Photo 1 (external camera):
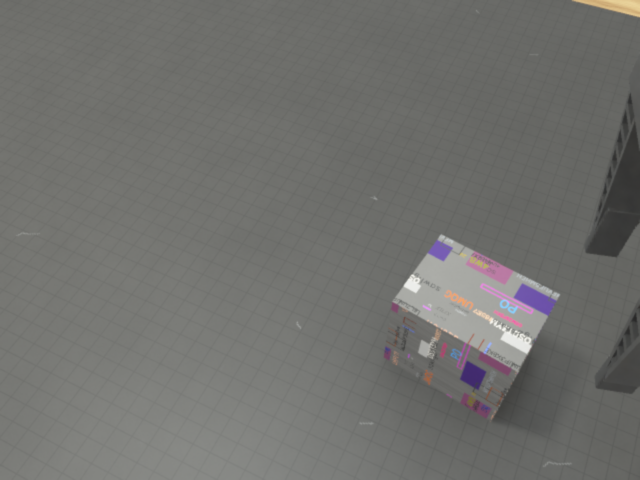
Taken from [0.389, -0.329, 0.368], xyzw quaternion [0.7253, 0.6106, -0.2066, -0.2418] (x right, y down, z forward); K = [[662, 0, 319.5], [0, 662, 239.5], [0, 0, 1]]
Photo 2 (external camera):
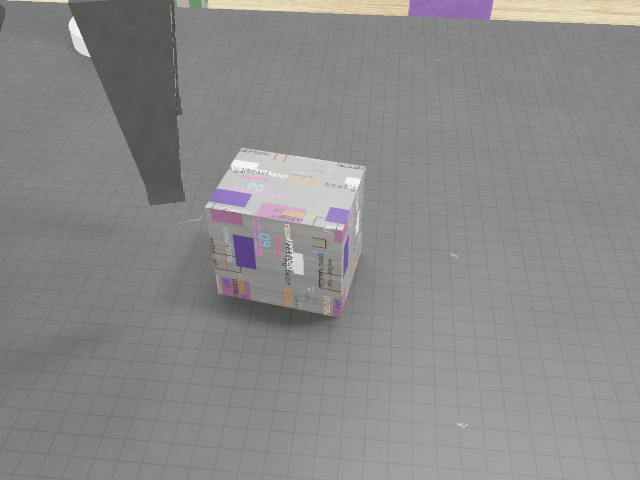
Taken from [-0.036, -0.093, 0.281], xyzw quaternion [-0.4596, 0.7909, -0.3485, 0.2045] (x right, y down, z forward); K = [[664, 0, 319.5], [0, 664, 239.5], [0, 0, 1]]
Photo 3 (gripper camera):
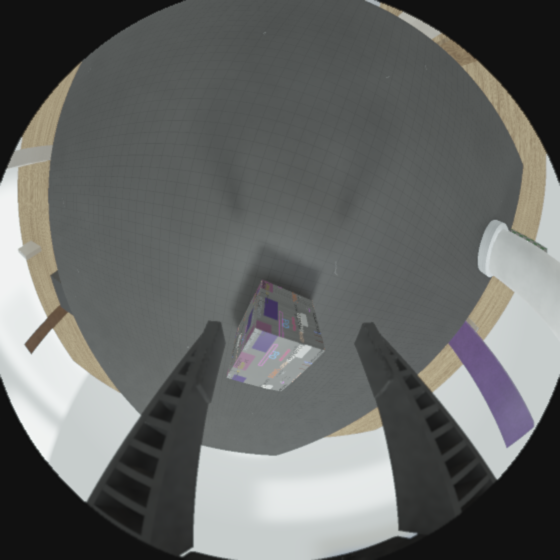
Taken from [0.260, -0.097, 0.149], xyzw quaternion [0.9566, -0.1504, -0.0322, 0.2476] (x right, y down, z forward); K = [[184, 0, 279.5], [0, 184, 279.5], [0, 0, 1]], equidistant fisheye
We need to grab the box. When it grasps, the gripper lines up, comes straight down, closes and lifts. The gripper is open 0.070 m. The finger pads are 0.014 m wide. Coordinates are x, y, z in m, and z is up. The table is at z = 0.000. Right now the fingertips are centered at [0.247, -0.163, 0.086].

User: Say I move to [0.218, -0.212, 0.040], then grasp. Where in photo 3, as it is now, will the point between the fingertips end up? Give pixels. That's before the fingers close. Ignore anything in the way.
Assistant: [272, 342]

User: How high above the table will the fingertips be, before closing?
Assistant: 0.040 m

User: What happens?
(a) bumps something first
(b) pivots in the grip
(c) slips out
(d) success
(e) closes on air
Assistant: d
